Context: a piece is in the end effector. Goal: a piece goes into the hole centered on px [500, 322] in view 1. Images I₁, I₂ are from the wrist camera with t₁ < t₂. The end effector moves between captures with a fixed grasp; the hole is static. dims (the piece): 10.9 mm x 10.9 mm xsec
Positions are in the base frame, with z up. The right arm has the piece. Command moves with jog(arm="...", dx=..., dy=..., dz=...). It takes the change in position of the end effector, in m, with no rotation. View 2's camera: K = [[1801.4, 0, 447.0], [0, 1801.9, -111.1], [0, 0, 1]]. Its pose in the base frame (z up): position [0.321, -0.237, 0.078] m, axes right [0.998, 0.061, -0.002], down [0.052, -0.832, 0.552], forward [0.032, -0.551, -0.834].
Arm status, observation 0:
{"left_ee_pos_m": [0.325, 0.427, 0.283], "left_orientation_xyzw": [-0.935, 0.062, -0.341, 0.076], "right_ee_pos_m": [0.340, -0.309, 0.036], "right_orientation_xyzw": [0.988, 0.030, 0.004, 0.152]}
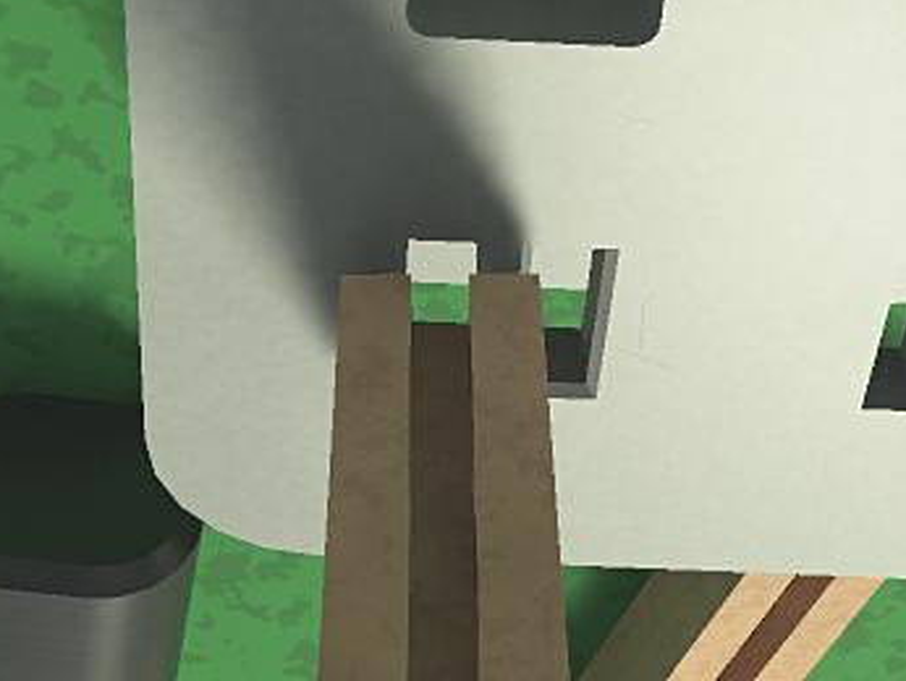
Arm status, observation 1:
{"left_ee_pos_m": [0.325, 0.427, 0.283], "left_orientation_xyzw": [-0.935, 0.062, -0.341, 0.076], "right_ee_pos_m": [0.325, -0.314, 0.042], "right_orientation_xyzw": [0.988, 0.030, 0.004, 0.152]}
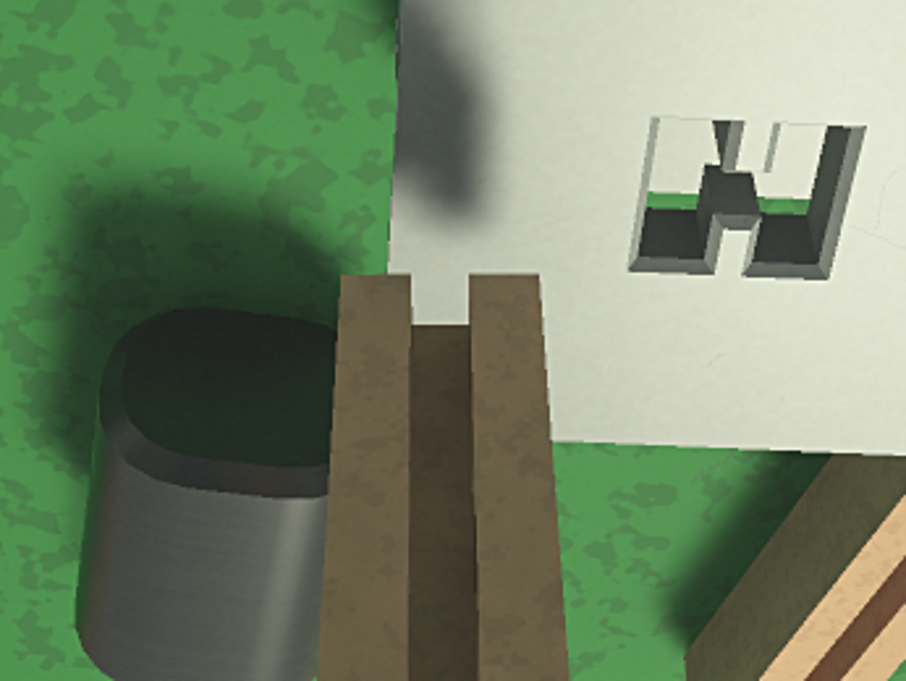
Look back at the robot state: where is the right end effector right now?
[0.325, -0.314, 0.042]
